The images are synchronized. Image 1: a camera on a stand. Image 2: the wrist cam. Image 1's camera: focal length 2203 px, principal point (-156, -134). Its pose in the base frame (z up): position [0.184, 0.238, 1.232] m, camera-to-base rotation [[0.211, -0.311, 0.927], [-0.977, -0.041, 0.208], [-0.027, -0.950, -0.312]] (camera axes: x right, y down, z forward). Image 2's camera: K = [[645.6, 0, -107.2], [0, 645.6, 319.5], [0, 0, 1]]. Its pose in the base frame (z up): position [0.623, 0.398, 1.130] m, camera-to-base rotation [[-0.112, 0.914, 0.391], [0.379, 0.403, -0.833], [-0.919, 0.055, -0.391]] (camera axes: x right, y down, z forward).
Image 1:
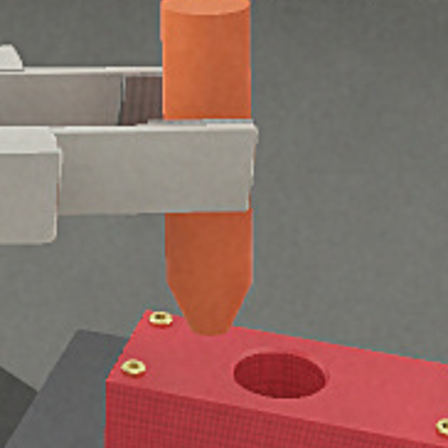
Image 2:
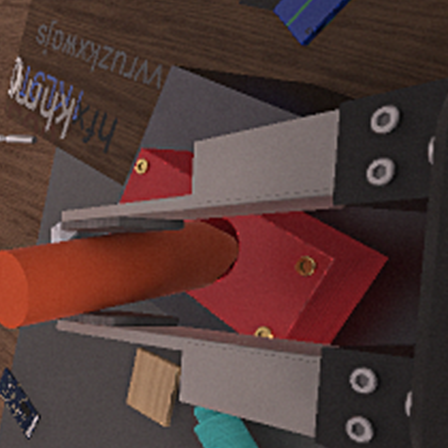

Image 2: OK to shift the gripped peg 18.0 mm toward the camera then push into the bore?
No. That move goes the wrong way. Tilt the gripped peg's back end 7 degrees up in the image, pivoting on its leading end. Shift the gripped peg 18.0 mm away from the camera. Then push it straight in.

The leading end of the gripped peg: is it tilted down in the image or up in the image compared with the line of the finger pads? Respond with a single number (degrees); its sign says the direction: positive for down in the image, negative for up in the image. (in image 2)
-9
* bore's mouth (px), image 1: (279, 372)
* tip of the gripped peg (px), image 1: (209, 327)
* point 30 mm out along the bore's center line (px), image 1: (283, 263)
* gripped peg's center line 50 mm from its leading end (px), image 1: (207, 132)
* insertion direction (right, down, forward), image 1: [0.03, 0.95, 0.31]
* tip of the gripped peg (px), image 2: (224, 249)
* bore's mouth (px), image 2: (208, 248)
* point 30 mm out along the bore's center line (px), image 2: (142, 249)
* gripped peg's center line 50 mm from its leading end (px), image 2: (100, 272)
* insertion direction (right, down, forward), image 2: [0.92, -0.05, 0.39]
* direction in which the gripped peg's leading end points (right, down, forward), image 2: [0.91, -0.17, 0.38]
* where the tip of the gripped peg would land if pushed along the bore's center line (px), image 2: (255, 248)
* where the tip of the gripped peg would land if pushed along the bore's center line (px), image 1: (208, 377)

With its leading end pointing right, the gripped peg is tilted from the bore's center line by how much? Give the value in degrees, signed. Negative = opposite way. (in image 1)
2

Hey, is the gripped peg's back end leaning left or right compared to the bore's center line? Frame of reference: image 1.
left

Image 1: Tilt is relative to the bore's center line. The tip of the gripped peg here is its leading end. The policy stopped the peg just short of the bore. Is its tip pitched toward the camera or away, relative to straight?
Its tip is pitched toward the camera.
